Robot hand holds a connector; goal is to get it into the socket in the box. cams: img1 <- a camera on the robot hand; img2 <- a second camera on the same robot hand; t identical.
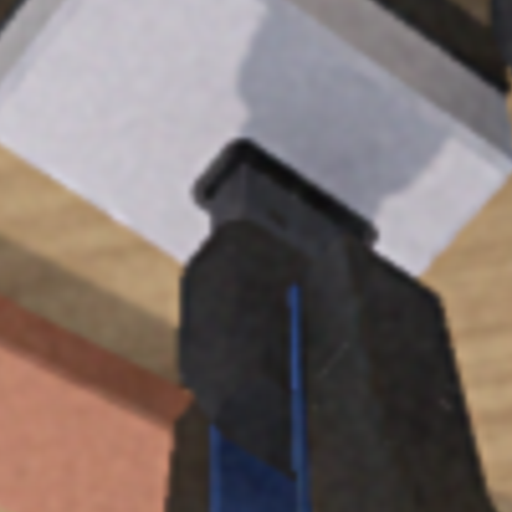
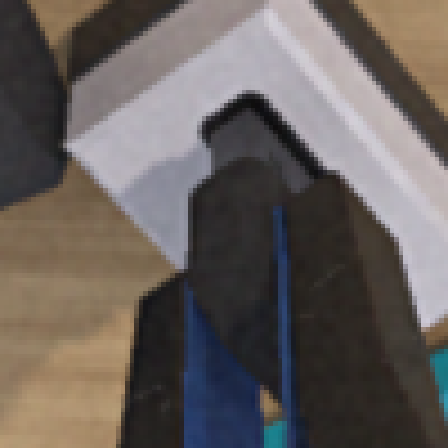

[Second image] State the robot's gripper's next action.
It's lined up and straight, so slide it straight in.
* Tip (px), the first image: [287, 222]
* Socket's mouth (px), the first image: [285, 214]
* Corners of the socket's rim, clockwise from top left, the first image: [239, 146], [369, 234], [328, 280], [199, 194]
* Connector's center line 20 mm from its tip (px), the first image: [291, 358]
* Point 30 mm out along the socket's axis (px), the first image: [290, 424]
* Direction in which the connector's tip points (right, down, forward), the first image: [-0.02, -0.54, 0.84]
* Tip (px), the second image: [271, 167]
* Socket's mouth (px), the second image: [272, 163]
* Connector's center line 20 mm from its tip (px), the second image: [276, 287]
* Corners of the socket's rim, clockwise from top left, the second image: [205, 129], [252, 97], [337, 196], [291, 226]
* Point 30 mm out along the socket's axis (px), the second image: [281, 352]
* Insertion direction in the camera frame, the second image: [-0.02, -0.55, 0.84]
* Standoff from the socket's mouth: 1.1 mm
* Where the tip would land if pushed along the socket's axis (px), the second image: [270, 161]
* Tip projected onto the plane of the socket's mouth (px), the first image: [287, 216]
